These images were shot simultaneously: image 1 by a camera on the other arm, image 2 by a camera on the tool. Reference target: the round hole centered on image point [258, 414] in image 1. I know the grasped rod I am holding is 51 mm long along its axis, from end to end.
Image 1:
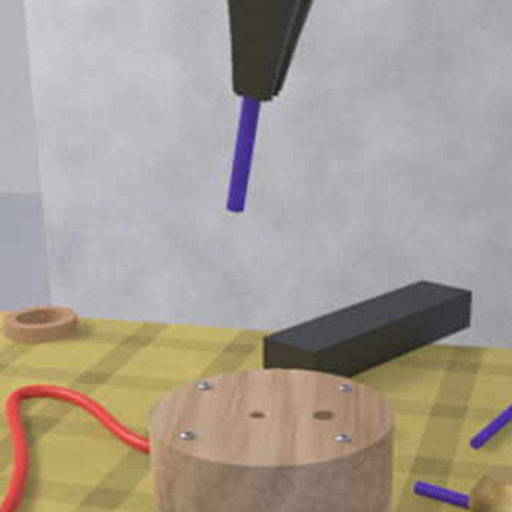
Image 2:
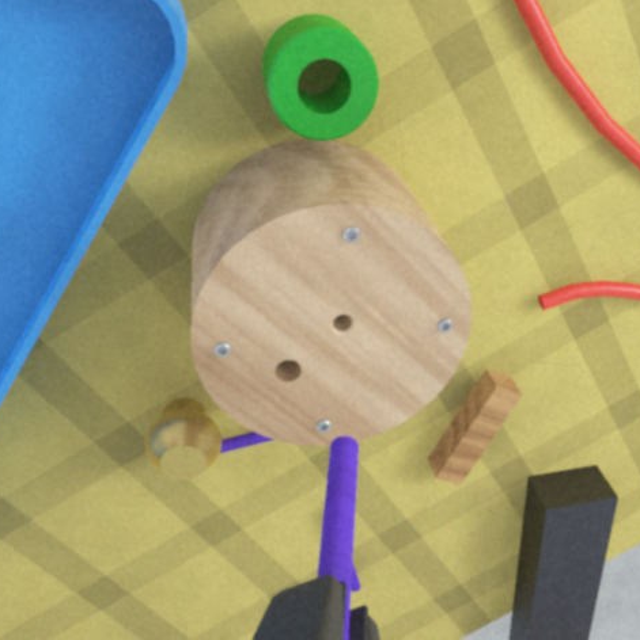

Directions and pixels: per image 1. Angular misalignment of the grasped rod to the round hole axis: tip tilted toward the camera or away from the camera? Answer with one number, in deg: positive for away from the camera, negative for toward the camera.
+8

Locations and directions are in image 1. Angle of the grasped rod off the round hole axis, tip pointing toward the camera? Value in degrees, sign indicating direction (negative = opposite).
-8

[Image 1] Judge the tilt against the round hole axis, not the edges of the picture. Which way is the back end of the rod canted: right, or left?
It's canted right.

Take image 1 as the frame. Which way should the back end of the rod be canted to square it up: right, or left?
It should be canted left.

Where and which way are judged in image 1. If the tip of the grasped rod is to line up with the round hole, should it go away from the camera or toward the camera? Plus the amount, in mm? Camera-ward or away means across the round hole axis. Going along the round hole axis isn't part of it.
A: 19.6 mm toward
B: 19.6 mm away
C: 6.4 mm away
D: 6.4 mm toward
B
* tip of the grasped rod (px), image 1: (234, 209)
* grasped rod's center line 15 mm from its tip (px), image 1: (243, 154)
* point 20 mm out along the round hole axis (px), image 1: (257, 352)
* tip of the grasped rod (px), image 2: (344, 446)
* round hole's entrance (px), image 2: (342, 324)
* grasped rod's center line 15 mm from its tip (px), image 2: (339, 513)
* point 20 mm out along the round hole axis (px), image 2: (356, 366)
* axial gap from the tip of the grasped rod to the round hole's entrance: 67.5 mm
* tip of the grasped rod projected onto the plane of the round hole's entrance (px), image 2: (299, 269)
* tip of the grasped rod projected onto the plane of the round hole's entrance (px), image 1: (241, 441)
